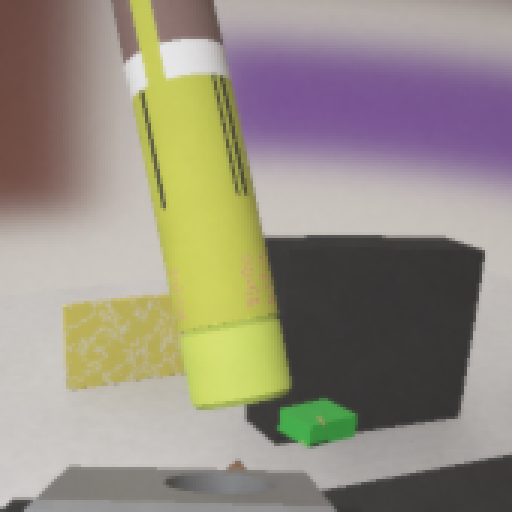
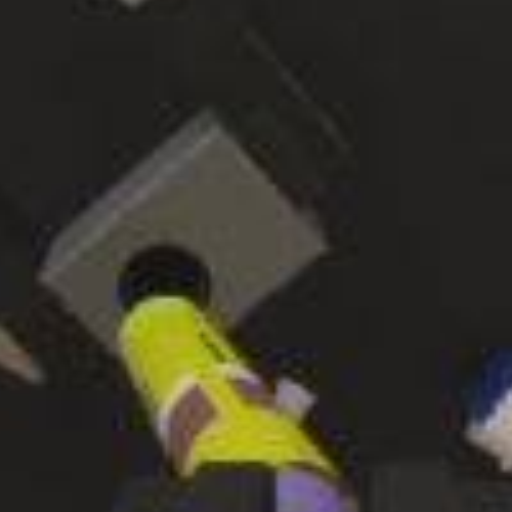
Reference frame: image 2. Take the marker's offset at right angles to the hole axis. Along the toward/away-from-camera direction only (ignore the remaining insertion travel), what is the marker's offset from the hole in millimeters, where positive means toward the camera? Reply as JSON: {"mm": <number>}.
{"mm": -5.1}
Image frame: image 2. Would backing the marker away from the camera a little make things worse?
Yes
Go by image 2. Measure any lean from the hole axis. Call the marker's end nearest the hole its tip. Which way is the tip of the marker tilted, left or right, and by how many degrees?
Left, 8.9 degrees
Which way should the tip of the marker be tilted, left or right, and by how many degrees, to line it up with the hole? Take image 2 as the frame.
Right, 8.9 degrees
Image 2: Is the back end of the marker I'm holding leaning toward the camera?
Yes.
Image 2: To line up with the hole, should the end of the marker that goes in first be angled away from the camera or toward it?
toward
